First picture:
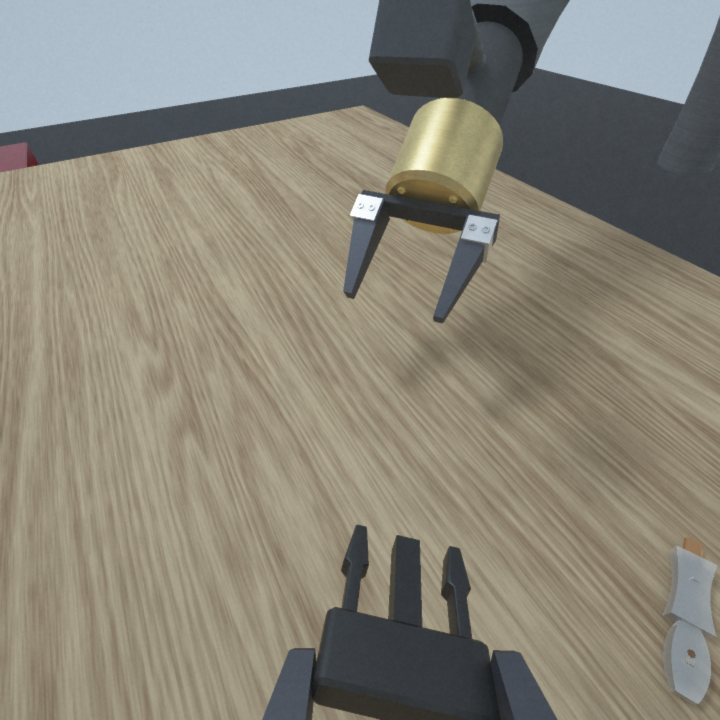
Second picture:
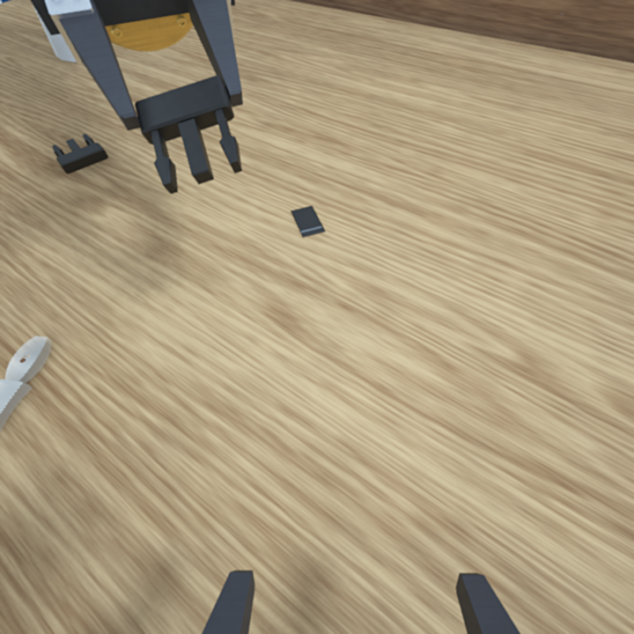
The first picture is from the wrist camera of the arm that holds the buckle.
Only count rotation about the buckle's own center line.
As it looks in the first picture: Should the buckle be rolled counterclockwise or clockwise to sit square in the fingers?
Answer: counterclockwise

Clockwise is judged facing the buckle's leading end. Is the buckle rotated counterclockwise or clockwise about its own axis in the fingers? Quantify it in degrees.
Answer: counterclockwise, 12°

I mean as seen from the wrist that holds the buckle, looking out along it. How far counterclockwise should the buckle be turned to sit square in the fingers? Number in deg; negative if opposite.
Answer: 12

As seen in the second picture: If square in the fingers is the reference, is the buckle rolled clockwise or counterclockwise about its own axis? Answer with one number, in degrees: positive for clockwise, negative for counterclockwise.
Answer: -12
